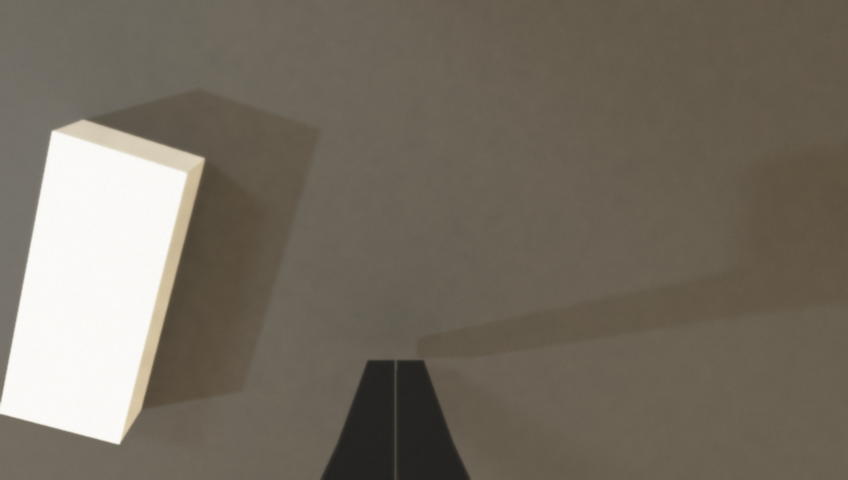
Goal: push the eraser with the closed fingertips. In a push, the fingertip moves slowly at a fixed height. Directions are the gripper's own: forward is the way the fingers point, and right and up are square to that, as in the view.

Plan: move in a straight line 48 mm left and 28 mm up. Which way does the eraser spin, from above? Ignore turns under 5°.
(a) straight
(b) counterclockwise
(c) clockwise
b
